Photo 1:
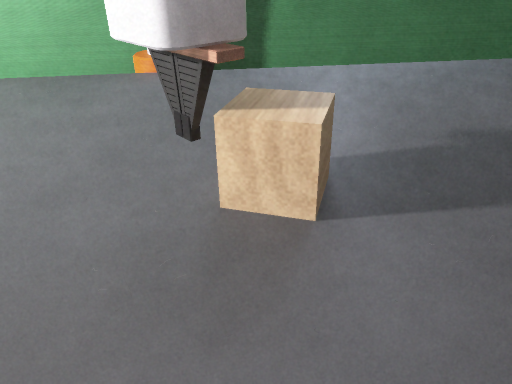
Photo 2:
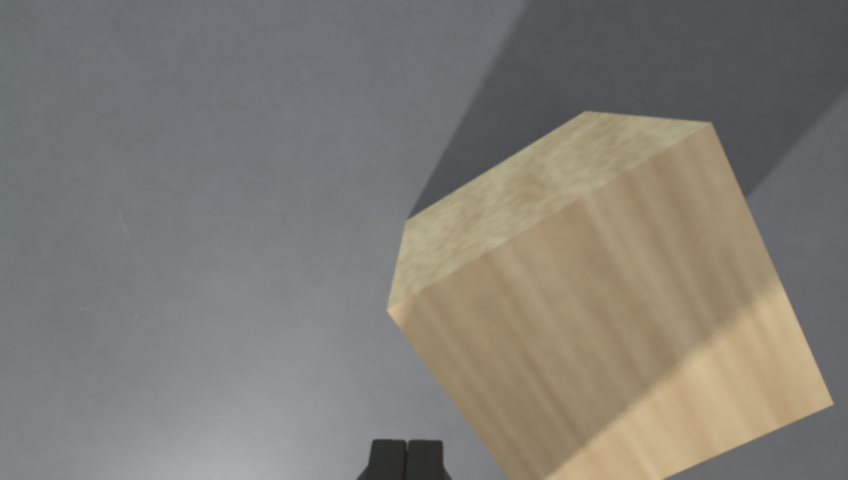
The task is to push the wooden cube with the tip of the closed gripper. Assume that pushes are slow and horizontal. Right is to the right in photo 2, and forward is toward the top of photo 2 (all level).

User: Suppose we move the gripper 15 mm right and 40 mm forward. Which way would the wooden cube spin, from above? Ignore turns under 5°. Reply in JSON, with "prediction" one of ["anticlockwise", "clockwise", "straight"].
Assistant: {"prediction": "clockwise"}

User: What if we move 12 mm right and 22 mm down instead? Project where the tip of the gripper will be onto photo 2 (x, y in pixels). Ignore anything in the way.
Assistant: [450, 398]
